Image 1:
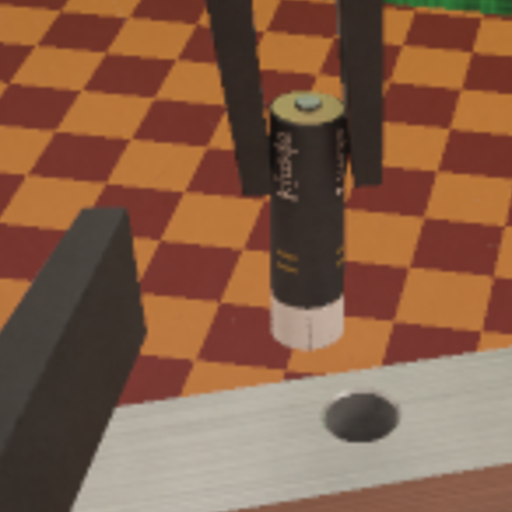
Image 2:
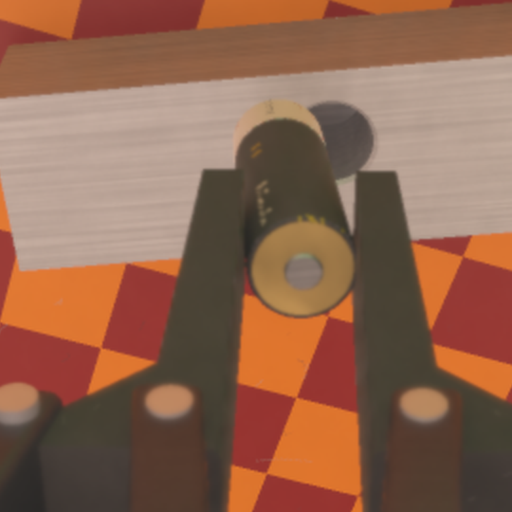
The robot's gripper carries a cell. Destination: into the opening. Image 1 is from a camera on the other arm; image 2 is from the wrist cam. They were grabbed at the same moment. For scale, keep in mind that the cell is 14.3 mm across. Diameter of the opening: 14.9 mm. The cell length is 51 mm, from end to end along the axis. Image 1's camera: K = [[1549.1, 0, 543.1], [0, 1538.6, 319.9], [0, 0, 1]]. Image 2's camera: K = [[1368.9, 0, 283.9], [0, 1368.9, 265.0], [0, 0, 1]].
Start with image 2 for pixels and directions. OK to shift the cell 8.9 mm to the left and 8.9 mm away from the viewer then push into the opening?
Not yet. That move goes the wrong way. Swing the cell's tail end 4 degrees to the left and 6 degrees away from the viewer, pivoting on its leading end. Shift the cell 8.9 mm to the right and 8.9 mm away from the viewer. Then slide it straight in.

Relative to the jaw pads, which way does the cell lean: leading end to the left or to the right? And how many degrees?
Left, 5 degrees
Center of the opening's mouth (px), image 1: [361, 414]
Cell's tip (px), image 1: [307, 330]
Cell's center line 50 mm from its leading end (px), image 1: [308, 107]
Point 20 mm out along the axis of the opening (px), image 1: [358, 342]
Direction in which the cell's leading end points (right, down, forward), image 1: [-0.09, 0.82, 0.56]
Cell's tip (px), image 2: [277, 141]
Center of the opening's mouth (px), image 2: [331, 144]
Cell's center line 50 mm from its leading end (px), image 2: [303, 269]
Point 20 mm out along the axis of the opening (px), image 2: [336, 196]
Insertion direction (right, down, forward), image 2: [-0.01, -0.50, 0.87]
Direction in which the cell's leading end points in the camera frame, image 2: [-0.07, -0.41, 0.91]
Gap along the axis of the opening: 17.0 mm
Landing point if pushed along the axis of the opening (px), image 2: [276, 99]
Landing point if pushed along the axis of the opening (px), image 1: [311, 391]
